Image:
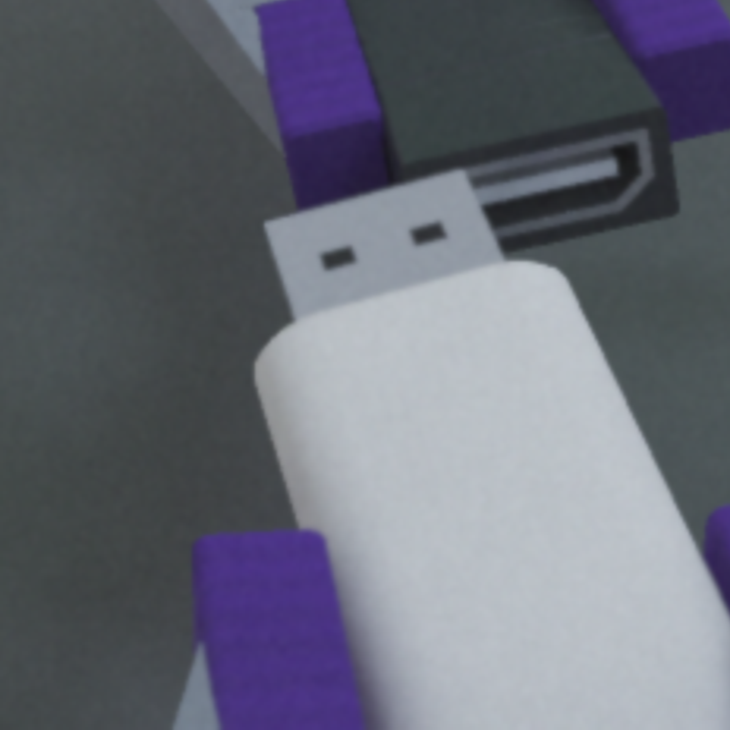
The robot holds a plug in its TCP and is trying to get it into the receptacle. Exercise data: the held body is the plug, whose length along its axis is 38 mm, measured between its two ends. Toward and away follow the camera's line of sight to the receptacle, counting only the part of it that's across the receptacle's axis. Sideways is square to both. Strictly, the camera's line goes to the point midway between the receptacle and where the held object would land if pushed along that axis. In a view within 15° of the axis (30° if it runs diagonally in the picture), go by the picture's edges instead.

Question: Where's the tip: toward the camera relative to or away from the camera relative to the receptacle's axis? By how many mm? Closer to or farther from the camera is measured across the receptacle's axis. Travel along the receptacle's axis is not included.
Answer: Toward, 5.3 mm
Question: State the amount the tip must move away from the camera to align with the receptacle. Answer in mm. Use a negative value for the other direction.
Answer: 5.3
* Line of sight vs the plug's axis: 57°
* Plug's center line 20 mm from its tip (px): (471, 488)
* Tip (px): (364, 212)
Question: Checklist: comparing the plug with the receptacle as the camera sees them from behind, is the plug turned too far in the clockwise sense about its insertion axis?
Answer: Yes
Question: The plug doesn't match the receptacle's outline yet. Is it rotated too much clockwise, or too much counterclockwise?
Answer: It's rotated too much clockwise.
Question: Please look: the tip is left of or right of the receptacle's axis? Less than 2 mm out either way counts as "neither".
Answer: Left
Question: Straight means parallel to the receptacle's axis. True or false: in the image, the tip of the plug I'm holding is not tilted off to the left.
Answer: False
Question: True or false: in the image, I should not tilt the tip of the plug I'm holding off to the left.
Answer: True
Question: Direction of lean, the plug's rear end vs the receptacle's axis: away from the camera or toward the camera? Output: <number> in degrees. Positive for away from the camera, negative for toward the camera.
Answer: 21
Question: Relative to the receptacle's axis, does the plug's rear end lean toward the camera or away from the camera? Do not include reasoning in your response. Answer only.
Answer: Away
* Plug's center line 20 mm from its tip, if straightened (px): (426, 418)
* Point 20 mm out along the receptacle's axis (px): (636, 385)
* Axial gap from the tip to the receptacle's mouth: 2.7 mm
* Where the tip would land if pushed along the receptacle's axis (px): (357, 189)
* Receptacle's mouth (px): (541, 190)
